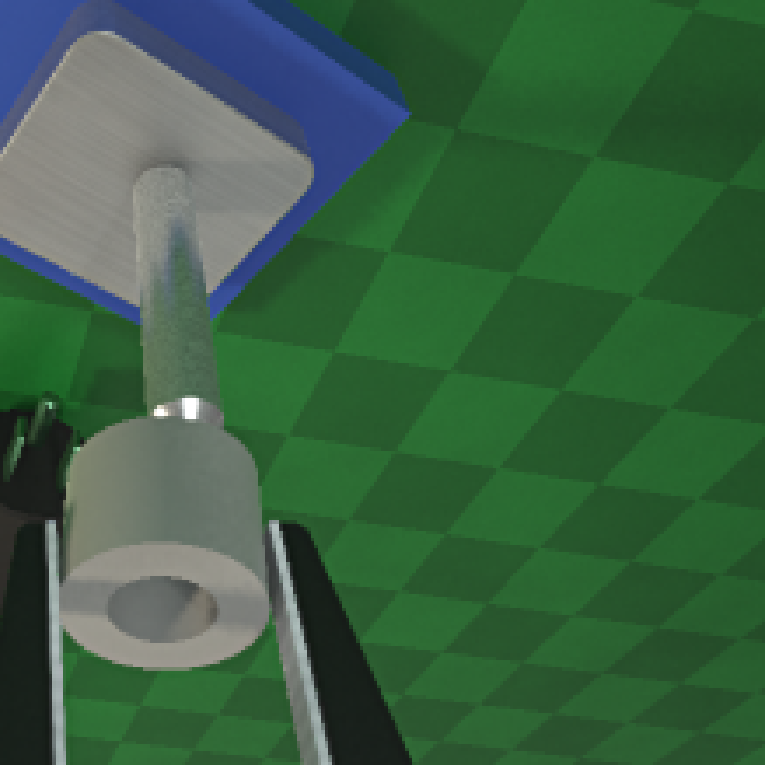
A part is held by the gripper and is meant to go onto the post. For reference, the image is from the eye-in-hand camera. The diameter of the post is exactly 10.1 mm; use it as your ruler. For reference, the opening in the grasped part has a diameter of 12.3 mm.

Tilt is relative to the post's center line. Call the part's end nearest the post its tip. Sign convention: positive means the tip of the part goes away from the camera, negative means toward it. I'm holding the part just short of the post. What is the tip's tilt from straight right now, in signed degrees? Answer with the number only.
3

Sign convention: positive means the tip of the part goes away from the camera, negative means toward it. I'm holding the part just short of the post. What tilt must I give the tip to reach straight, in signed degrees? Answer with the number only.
-3

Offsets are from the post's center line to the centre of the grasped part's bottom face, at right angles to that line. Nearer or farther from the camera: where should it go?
farther

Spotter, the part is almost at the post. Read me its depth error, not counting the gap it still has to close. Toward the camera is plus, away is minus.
+2.0 mm

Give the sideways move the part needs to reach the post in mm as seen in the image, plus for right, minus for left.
+3.6 mm

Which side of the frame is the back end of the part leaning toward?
Left

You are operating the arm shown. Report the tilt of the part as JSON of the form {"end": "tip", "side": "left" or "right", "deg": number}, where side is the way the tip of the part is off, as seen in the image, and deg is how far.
{"end": "tip", "side": "right", "deg": 3}

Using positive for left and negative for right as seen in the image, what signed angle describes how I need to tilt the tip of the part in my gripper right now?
3°
